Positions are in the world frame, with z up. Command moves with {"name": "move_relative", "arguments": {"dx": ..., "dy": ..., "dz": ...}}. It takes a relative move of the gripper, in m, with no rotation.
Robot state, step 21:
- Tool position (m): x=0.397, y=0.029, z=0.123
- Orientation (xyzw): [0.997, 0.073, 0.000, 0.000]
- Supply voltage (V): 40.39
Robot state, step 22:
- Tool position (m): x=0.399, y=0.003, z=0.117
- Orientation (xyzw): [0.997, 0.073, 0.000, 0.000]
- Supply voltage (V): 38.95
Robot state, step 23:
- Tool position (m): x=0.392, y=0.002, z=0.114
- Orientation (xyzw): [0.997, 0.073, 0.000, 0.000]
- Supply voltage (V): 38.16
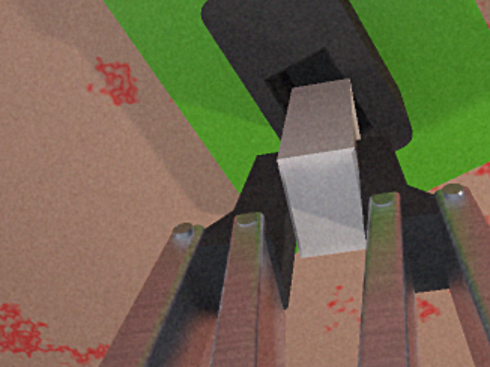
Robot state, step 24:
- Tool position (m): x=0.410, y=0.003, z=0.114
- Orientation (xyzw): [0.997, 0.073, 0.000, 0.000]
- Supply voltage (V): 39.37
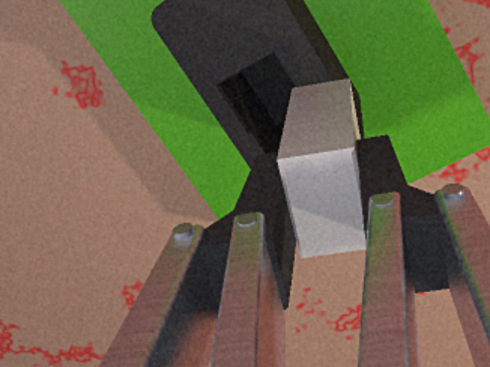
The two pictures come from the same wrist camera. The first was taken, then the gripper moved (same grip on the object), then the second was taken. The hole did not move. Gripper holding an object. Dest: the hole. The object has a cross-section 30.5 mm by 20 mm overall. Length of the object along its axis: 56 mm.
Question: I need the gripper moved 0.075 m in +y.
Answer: {"name": "move_relative", "arguments": {"dx": 0.000, "dy": 0.075, "dz": 0.000}}
